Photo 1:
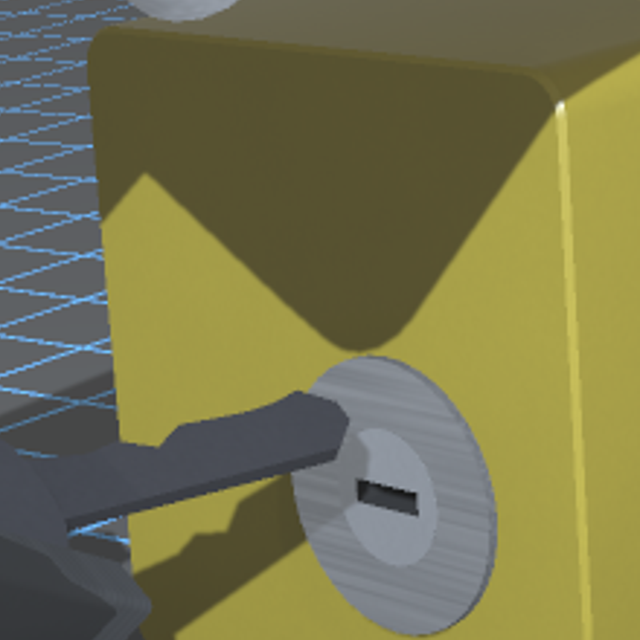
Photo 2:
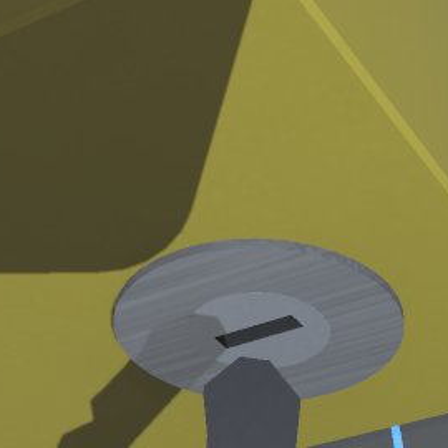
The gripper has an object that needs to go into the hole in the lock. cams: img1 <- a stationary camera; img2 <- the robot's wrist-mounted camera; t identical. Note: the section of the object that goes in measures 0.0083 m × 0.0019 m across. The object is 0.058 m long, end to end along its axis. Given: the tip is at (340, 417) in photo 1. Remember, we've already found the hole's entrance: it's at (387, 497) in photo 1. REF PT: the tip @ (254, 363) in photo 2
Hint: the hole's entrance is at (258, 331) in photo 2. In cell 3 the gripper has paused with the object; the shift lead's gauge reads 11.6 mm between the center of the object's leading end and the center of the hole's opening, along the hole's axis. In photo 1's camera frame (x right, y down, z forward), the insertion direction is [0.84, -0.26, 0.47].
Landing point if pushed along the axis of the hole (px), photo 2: (257, 248)
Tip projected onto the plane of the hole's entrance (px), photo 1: (430, 389)

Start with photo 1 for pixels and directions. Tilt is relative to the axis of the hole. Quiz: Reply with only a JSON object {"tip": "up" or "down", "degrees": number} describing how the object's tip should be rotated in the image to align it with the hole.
{"tip": "up", "degrees": 3}

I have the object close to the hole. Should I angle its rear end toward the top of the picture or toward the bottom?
Bottom
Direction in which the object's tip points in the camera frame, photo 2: [0.12, -0.74, 0.66]
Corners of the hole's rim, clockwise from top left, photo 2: (213, 337), (291, 314), (303, 326), (226, 348)
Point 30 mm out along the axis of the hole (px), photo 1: (153, 574)
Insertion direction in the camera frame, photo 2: [0.03, -0.72, 0.70]

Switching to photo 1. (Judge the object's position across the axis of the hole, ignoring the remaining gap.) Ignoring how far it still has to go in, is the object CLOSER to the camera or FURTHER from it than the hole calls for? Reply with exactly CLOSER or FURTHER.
CLOSER
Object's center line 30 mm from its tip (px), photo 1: (74, 486)

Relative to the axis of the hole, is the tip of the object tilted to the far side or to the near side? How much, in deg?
Near side, 6°

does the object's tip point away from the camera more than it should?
no

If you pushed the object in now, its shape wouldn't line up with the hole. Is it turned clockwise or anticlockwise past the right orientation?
It's turned clockwise past it.
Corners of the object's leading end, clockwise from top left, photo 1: (336, 401), (350, 419), (344, 432), (331, 415)
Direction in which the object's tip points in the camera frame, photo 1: [0.89, -0.24, 0.38]

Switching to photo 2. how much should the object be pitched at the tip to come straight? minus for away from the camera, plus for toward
-3°

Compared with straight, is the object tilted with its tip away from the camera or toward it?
It's tilted with its tip toward the camera.

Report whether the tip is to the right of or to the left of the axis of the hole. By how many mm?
Left, 0.3 mm
